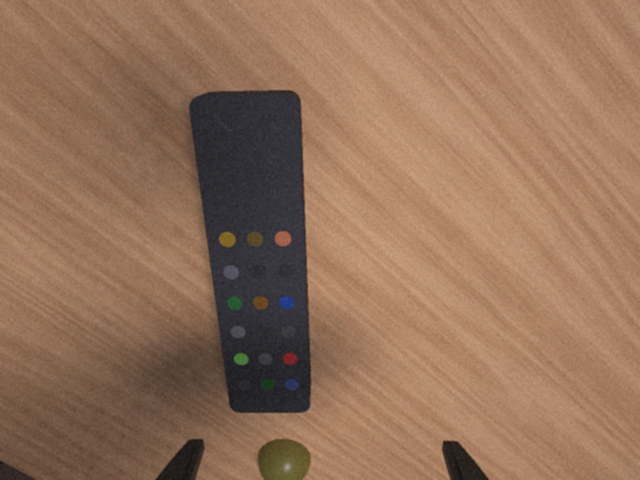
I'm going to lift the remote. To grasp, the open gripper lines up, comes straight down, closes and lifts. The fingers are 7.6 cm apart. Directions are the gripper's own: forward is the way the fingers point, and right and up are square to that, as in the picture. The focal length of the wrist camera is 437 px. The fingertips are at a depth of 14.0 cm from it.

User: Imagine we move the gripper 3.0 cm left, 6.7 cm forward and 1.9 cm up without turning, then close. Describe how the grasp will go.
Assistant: The fingers miss it, and close on air.

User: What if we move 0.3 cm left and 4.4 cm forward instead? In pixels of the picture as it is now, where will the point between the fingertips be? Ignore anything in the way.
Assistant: (315, 355)
